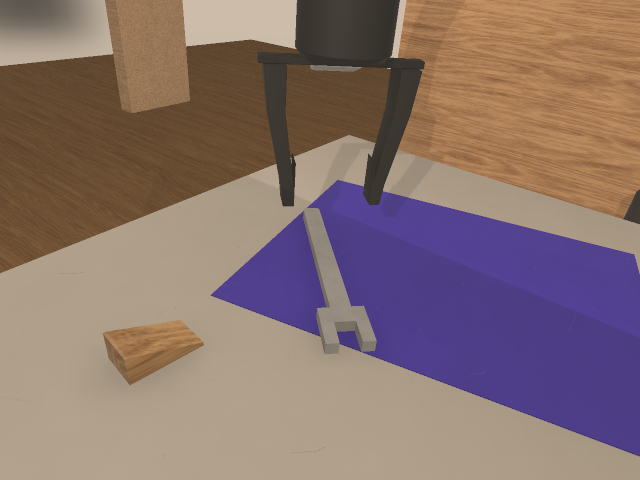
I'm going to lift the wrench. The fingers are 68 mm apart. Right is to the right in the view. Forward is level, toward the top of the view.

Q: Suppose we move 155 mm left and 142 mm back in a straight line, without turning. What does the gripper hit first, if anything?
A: Nothing
